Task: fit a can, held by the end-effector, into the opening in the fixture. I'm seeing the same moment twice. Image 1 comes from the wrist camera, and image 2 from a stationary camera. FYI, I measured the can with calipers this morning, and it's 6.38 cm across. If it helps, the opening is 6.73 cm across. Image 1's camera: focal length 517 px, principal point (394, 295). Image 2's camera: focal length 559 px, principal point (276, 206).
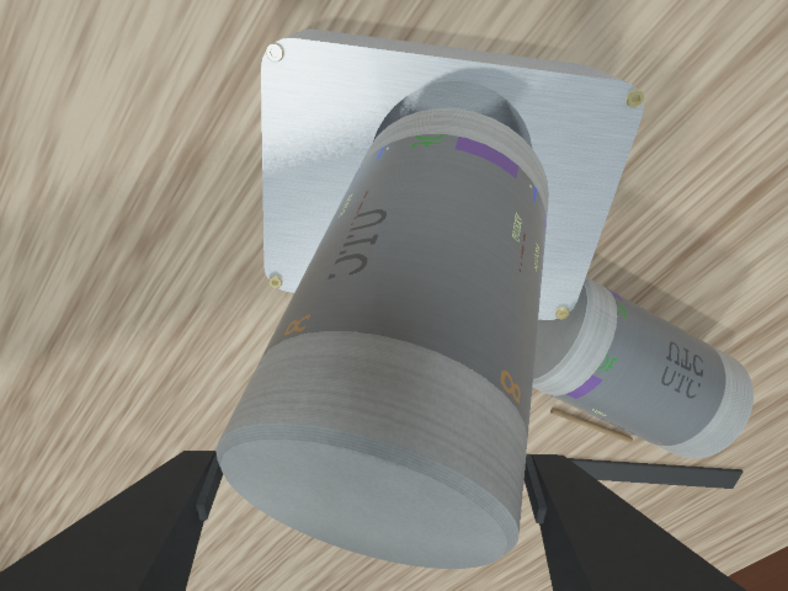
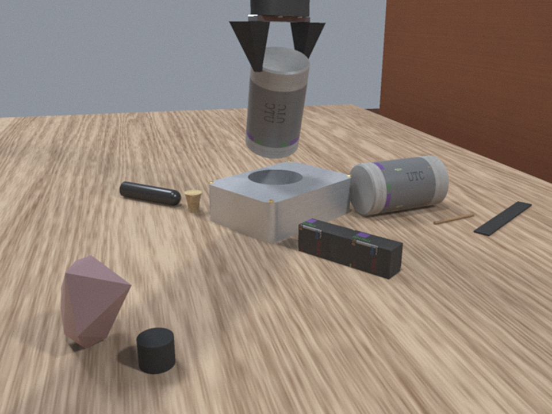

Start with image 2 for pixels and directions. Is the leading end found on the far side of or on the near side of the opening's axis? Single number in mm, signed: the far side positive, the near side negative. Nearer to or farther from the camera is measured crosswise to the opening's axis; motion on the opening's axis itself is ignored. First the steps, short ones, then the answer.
Image 2: leading end at (271, 144), opening at (275, 176)
Image 1: leading end at (452, 193), opening at (450, 168)
Let g be the gap along the axis, d the offset away from image 2's camera, and s the offset to the right in image 2
s ≈ -4.6 mm
In image 2 it looks 39.1 mm out along the axis: 0.96 g + 0.28 d = 39.1
In image 1 it looks -1.5 mm across the axis (right is positive): 0.93 d + 0.36 s = -1.5
Solving: g = 40.7 mm, d = 0.2 mm
So: 0.2

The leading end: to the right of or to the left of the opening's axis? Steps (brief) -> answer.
Leading end at (271, 144), opening at (275, 176)
Gap along the axis ≈ 40.7 mm
Pushed straight in, it lands at (271, 176)
Its miss has a component of 3.8 px left
Scale that way ≈ 0.82 px/mm
Offset = 3.8 / 0.82 = 4.6 mm
So: Left

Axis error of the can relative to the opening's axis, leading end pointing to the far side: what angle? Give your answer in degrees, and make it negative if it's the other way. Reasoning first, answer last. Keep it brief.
If it were straight, the can would be seen about 77° from end-on
It's seen about 56° from end-on
Its rear end leans 77 - 56 = 21° to the near side, so its leading end points to the far side
So: 21

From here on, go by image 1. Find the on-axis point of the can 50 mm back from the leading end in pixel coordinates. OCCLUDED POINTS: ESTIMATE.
(420, 300)

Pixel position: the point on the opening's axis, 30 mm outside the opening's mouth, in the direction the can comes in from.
(456, 193)

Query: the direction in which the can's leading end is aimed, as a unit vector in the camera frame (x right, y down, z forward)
[0.25, -0.72, 0.64]

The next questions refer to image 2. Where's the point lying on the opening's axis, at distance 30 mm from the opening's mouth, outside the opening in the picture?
(275, 152)

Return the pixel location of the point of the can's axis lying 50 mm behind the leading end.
(275, 107)

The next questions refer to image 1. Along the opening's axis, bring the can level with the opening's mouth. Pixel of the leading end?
(444, 159)
